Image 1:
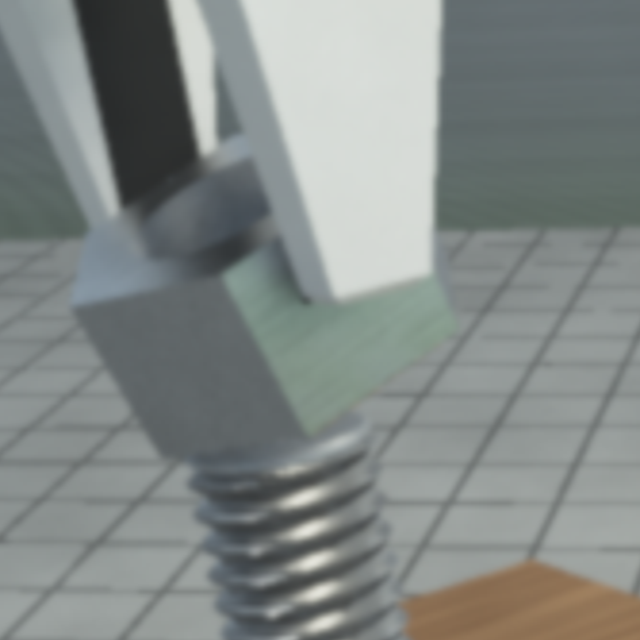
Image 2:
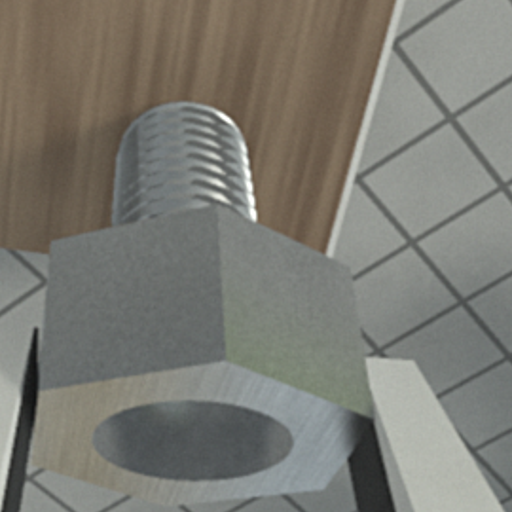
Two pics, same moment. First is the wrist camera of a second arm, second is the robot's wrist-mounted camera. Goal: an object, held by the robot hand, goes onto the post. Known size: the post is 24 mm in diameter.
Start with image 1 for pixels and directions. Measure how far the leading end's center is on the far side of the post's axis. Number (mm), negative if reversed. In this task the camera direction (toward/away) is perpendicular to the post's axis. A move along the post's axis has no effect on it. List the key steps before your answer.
Image 1: leading end at (308, 357), post at (276, 433)
Image 2: leading end at (186, 295), post at (185, 297)
Let g be the gap along the axis, d the offset away from image 1's camera, and s the offset to the right in image 1
s ≈ 5.6 mm
In image 1 it looks 8.1 mm out along the axis: 0.98 g + 0.21 d = 8.1
In image 2 it looks 0.2 mm across the axis (right is positive): -0.84 d + 0.55 s = 0.2
Solving: g = 7.5 mm, d = 3.4 mm
Answer: 3.4
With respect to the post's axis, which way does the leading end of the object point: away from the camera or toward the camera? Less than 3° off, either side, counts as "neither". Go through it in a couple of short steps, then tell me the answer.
If it were straight, the object would be seen about 80° from end-on
It's seen about 69° from end-on
Its tail end leans 80 - 69 = 11° toward the camera, so its leading end points away from the camera
Answer: away
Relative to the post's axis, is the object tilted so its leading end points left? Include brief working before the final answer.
Leading end at (308, 357)
20 mm back along its center line: (228, 203)
If it were straight, that would be at (275, 181)
The difference has a component of 49.8 px left
At about 8.75 px/mm, that's 49.8 / 8.75 = 5.7 mm
Its tail end leans asin(5.7 / 20) = 17° that way, so its leading end points right
Answer: no
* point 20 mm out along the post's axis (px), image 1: (241, 260)
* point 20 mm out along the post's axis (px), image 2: (187, 400)
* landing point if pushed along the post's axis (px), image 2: (186, 261)
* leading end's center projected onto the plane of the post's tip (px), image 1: (320, 419)
